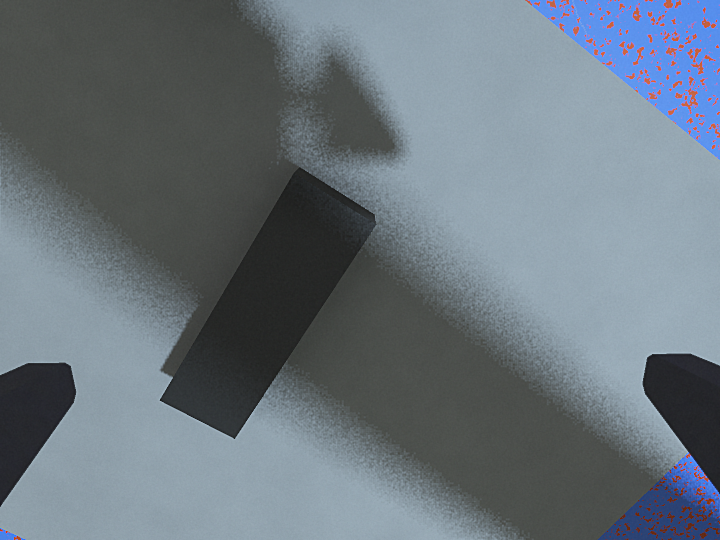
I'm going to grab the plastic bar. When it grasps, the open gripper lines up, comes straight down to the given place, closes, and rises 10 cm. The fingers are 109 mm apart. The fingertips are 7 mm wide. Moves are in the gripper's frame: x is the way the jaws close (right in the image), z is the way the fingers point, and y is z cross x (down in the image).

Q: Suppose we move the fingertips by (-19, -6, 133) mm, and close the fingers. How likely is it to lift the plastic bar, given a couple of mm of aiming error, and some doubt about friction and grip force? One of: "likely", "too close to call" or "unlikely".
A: too close to call

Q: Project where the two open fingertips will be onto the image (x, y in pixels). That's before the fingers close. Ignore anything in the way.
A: (191, 212) and (436, 209)

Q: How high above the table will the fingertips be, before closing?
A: 10 mm
